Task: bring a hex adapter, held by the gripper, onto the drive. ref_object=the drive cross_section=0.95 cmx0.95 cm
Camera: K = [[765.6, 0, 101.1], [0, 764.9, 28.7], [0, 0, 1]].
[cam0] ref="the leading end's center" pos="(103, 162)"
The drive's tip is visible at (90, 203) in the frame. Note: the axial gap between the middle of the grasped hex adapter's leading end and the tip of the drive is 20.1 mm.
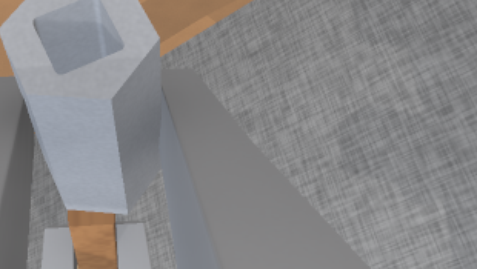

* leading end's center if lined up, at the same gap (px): (84, 164)
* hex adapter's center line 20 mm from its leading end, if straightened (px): (98, 113)
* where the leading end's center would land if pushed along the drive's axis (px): (107, 200)
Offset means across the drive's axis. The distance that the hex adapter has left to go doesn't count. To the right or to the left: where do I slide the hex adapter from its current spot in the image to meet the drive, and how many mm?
To the left, 3 mm
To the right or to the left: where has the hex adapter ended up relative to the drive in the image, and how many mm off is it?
To the right, 3 mm
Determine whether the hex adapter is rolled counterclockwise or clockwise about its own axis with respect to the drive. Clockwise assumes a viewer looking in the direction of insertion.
counterclockwise
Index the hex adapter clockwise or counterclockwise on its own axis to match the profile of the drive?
clockwise
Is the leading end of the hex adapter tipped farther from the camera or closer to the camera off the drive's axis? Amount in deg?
0 degrees
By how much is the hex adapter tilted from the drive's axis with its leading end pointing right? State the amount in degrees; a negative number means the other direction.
2
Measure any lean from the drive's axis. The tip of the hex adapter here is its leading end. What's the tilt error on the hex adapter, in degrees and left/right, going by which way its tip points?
2° right
